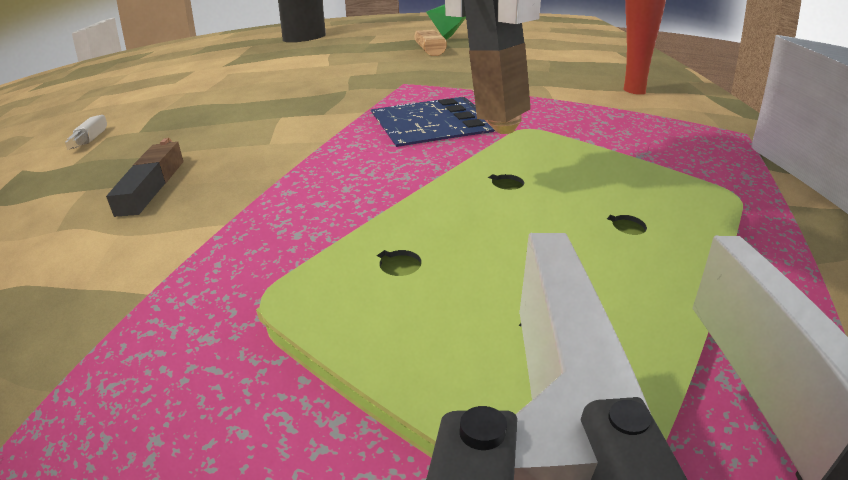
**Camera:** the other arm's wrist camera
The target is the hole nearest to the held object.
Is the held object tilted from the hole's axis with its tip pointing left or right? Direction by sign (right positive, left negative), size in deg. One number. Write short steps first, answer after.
Tip at [505, 131]
50 mm back along its center line: [492, 5]
If it were straight, that would be at [510, 6]
The difference has a component of 17.7 px left
At about 2.75 px/mm, that's 17.7 / 2.75 = 6.4 mm
Its top leans asin(6.4 / 50) = 7° that way, so its tip points right
So: +7
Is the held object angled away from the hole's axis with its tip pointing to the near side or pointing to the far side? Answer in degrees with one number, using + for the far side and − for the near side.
-3
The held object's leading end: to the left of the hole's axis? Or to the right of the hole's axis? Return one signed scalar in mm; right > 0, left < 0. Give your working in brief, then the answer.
Tip at [505, 131], hole at [508, 181]
Gap along the axis ≈ 24.9 mm
Pushed straight in, it lands at [502, 186]
Its miss has a component of 4.9 px left
Scale that way ≈ 2.35 px/mm
Offset = 4.9 / 2.35 = 2.1 mm
So: -2.1
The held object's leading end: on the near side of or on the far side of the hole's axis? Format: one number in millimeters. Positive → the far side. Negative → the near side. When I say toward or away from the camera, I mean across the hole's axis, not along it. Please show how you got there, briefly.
Tip at [505, 131], hole at [508, 181]
Gap along the axis ≈ 24.9 mm
Pushed straight in, it lands at [502, 186]
Its miss has a component of 4.8 px to the near side
Scale that way ≈ 1.12 px/mm
Offset = 4.8 / 1.12 = 4.3 mm
So: -4.3
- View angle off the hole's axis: 62 degrees
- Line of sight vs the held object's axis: 71 degrees
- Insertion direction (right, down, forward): [0.03, 0.82, 0.58]
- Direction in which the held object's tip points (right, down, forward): [0.15, 0.85, 0.51]
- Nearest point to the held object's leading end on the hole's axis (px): [511, 127]
